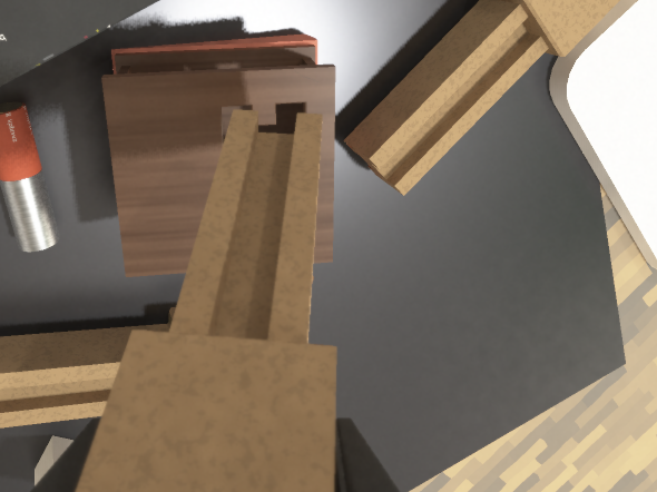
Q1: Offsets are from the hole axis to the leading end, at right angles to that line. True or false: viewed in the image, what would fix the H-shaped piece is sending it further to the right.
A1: False

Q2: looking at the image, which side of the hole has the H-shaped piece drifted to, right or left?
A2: right

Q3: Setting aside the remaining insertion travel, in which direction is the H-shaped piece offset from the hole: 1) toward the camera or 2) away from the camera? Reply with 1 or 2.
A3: 1

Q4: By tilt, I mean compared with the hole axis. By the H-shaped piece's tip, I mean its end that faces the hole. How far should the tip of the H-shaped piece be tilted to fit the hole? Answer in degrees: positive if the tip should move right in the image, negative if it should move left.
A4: -16°

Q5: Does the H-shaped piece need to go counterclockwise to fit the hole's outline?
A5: Yes

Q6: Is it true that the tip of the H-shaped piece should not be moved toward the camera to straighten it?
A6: Yes
